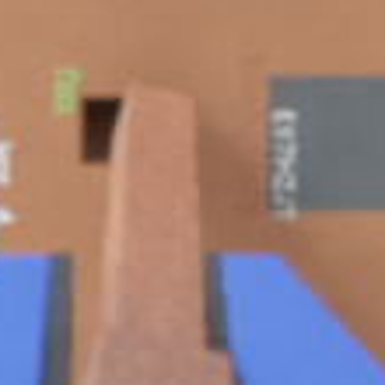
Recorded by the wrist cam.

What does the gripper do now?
Swing the held part's back end 10 degrees toward the top of the picture, pivoting on its leading end. Turn it 16 degrees anticlockwise, as seen from its back end. Shift the held part 4.5 mm to the left and 2.2 mm toward the bottom of the picture. Then slide it straight in.
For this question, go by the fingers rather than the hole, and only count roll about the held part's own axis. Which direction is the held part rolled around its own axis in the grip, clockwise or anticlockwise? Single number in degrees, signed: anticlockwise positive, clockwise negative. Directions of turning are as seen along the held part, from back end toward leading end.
-15
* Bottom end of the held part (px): [153, 117]
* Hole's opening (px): [115, 131]
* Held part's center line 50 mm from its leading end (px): [148, 338]
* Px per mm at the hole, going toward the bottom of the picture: 8.2
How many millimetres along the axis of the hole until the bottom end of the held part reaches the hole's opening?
Hard to tell when looking along the axis: roughly 0 to 8 mm. A side view would help.
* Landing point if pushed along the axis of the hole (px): [152, 113]
